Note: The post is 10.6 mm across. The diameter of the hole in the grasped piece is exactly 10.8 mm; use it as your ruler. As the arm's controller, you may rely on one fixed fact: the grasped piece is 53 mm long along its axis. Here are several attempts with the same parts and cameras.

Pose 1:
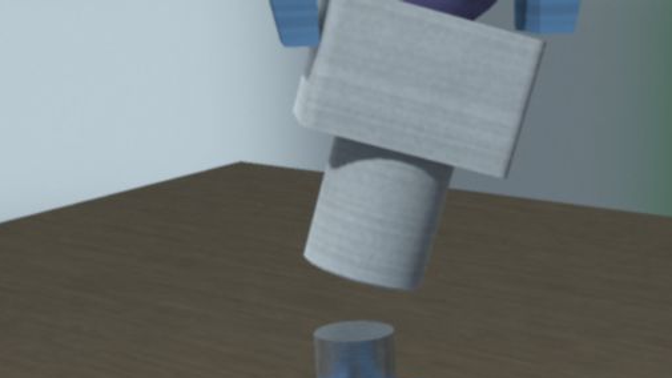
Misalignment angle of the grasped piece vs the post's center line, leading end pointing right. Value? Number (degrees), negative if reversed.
-18

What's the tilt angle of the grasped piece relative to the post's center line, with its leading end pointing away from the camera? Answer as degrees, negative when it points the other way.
-1

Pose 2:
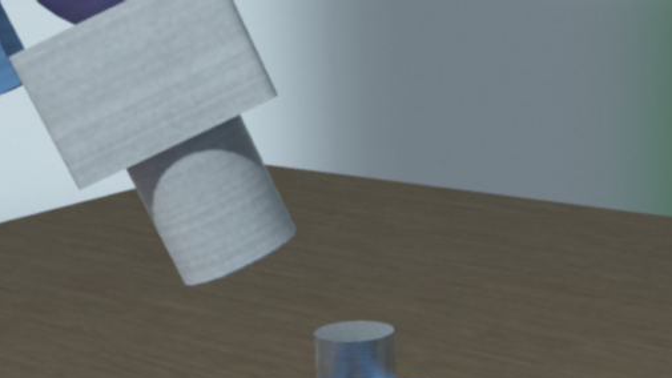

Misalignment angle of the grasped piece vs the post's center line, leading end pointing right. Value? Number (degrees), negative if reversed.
22

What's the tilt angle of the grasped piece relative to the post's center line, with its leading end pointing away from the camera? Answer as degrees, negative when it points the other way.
0

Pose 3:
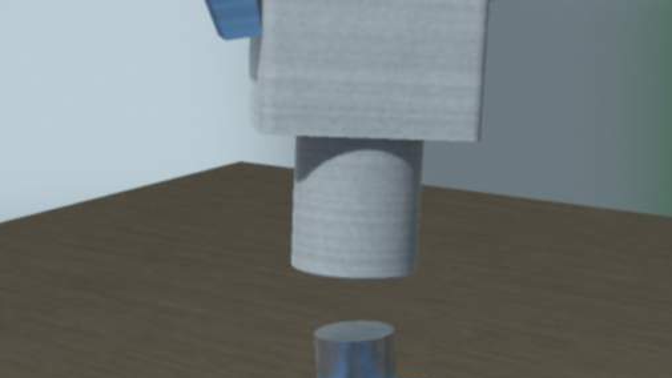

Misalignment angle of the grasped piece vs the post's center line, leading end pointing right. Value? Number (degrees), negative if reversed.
-5

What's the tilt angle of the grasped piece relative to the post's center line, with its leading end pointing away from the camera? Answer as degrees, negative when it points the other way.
-2

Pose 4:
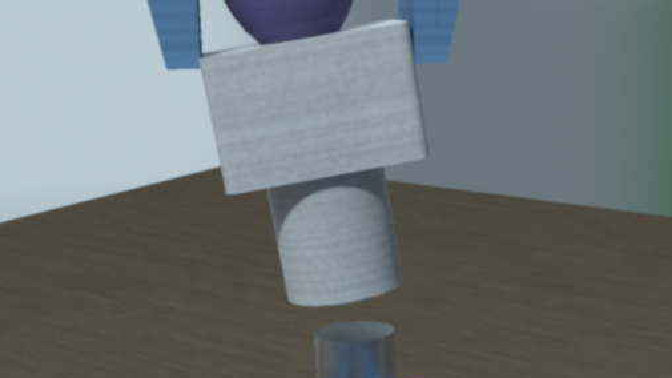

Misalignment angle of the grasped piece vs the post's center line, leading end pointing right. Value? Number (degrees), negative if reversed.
7

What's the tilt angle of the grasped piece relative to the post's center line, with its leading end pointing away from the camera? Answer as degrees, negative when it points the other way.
0

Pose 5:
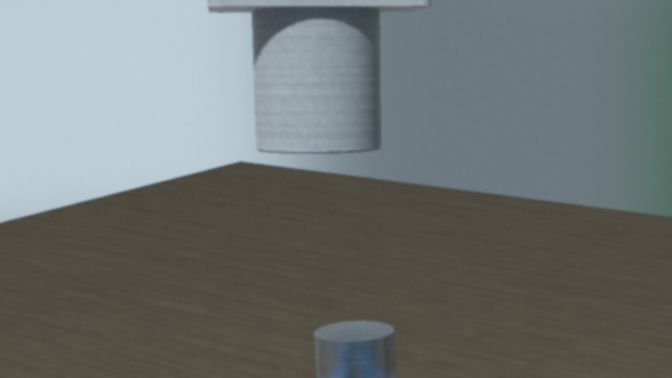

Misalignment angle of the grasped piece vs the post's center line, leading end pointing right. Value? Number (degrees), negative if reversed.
-2

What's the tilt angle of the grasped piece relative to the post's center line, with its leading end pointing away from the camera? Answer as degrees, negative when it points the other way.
-3
